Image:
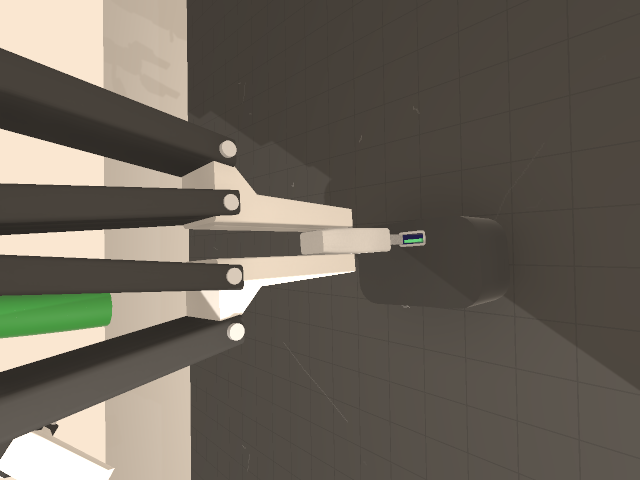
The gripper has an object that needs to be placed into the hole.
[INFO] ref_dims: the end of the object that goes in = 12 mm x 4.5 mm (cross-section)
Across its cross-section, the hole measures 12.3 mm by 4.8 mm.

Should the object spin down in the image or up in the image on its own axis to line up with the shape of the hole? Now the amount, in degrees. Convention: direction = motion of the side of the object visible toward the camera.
0.5 deg down

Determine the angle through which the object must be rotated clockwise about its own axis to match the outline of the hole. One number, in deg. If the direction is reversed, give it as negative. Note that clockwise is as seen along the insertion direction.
0.5

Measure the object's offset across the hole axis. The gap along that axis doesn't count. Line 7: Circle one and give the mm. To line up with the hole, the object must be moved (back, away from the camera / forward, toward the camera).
Forward, toward the camera, 5.4 mm

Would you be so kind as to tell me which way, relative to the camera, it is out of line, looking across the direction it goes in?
Away from the camera

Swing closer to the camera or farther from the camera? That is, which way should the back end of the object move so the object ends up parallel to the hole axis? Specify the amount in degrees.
2.0 deg farther
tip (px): [392, 240]
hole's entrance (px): [411, 238]
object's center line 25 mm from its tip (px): [358, 241]
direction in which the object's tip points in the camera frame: [0.70, -0.02, 0.71]
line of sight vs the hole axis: 32.9 deg
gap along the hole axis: 8.2 mm
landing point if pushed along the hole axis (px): [402, 240]
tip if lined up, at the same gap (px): [401, 238]
